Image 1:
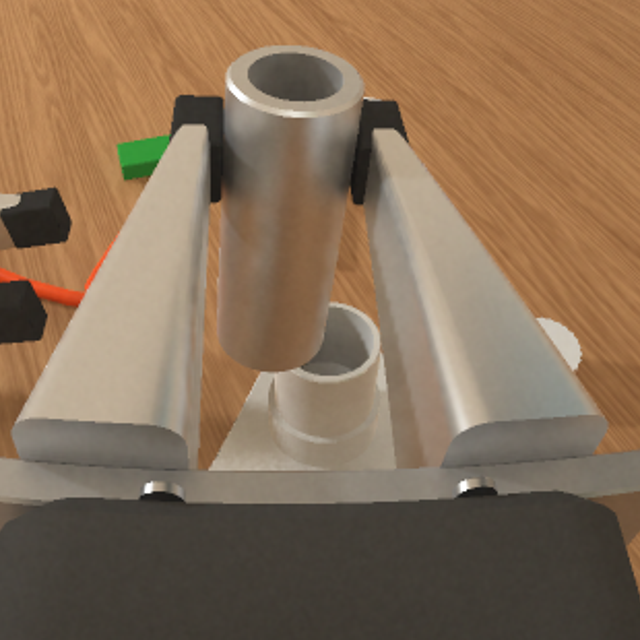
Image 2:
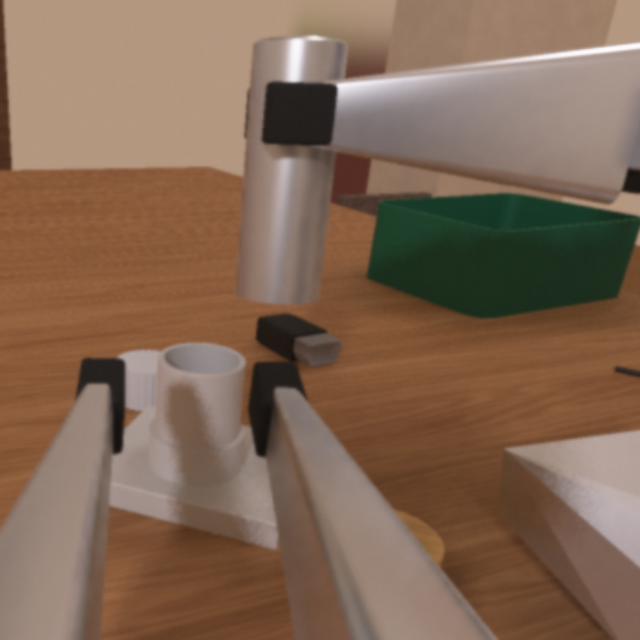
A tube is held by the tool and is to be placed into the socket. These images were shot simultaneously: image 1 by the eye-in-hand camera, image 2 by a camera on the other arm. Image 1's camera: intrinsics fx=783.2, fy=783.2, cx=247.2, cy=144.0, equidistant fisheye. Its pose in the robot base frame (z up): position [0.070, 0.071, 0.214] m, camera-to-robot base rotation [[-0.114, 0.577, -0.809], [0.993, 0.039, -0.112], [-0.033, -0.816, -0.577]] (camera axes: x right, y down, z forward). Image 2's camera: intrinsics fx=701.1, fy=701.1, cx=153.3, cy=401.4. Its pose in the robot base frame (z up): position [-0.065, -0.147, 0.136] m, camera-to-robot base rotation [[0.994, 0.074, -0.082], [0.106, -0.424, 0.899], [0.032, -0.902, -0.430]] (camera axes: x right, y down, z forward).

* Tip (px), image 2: [276, 295]
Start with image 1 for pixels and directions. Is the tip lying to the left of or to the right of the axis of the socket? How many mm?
14.4 mm left
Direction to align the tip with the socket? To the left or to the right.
Right
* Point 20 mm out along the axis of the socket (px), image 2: [205, 300]
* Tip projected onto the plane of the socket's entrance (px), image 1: [271, 398]
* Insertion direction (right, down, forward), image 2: [-0.03, 0.90, 0.43]
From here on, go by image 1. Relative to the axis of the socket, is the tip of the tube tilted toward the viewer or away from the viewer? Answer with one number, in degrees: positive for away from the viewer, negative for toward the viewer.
0
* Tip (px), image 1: [270, 330]
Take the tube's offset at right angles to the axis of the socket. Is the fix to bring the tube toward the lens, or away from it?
Away from the lens, 20.4 mm.
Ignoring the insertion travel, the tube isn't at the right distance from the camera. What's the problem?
It's too close to the camera.
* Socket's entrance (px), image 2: [201, 358]
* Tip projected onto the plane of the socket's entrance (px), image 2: [267, 378]
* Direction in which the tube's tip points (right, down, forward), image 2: [-0.03, 0.93, 0.35]
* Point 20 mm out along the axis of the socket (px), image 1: [330, 289]
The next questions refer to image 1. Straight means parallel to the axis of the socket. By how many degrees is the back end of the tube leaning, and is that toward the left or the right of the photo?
5°, toward the right.
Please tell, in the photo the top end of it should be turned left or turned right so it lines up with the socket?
left
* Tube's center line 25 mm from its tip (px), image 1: [278, 251]
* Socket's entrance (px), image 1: [328, 339]
